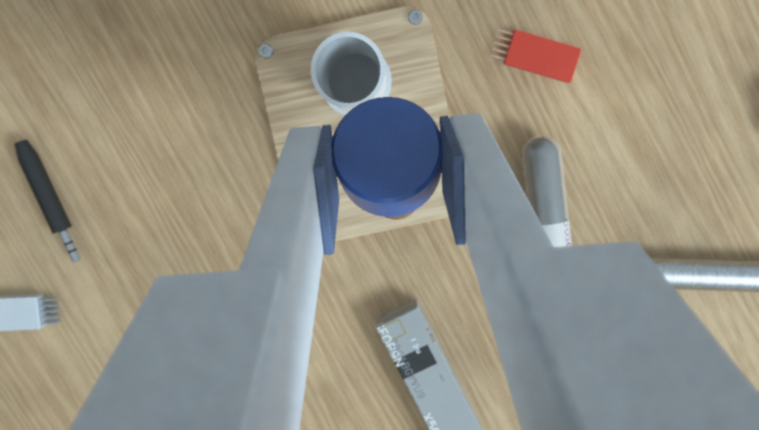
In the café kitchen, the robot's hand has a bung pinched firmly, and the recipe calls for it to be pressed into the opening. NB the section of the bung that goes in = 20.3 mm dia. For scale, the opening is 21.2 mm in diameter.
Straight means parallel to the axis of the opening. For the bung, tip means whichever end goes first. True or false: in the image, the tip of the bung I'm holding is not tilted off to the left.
True
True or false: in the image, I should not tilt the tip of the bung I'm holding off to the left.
False
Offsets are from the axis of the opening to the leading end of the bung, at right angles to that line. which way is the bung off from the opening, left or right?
right
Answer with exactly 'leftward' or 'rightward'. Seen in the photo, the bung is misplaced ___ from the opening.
rightward
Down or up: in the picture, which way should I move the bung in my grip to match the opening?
up
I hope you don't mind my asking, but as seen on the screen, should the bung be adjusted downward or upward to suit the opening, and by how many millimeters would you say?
Upward, 40 mm
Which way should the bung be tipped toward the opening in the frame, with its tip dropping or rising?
rising
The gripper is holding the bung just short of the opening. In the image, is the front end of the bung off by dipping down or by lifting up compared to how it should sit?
down
